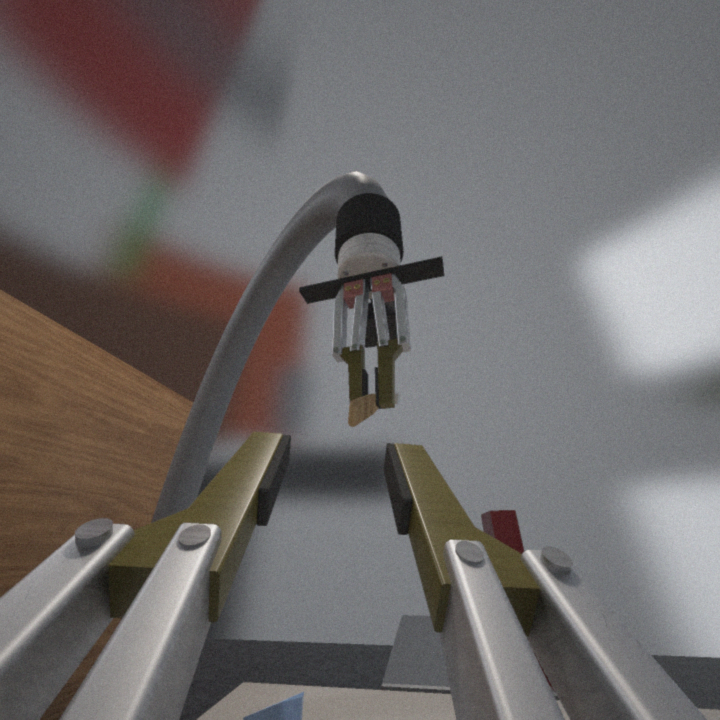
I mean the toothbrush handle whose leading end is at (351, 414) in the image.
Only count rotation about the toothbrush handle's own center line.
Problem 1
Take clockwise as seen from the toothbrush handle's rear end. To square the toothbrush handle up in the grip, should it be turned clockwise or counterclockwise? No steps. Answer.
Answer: Clockwise
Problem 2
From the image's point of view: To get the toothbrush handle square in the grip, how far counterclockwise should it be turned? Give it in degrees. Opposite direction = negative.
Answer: 13
